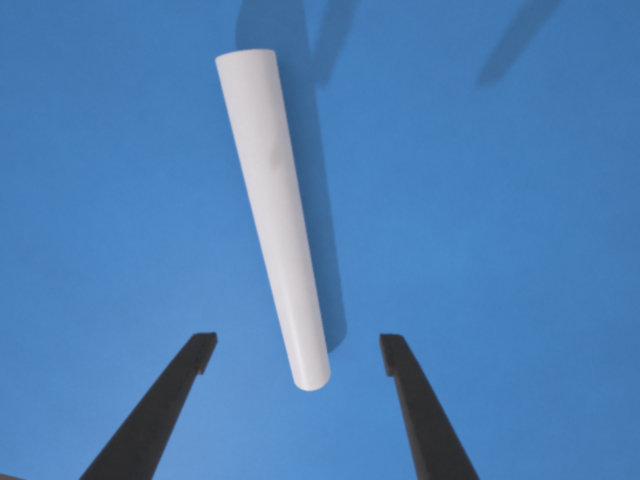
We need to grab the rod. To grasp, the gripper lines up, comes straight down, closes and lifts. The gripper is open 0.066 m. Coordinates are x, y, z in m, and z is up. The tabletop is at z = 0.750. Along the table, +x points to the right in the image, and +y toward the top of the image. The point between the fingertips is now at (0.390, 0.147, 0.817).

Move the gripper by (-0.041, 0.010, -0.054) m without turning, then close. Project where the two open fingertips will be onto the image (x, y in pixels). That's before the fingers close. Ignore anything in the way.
(174, 253) and (291, 254)

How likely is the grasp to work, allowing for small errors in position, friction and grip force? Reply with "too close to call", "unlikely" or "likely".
unlikely

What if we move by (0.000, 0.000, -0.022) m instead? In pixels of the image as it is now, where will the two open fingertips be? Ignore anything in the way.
(232, 304) and (371, 305)

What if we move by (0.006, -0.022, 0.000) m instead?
(237, 375) and (388, 376)
